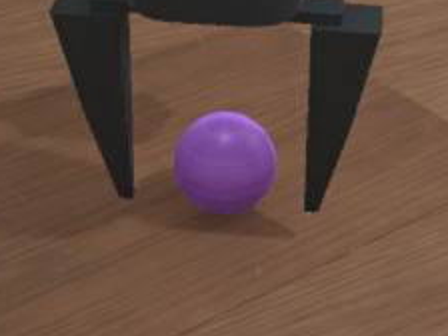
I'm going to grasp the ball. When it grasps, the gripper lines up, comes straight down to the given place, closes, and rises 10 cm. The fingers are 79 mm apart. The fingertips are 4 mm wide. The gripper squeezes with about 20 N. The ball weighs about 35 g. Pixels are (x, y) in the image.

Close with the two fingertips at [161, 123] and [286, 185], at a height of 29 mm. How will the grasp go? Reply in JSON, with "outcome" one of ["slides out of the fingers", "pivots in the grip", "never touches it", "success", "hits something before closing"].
{"outcome": "success"}
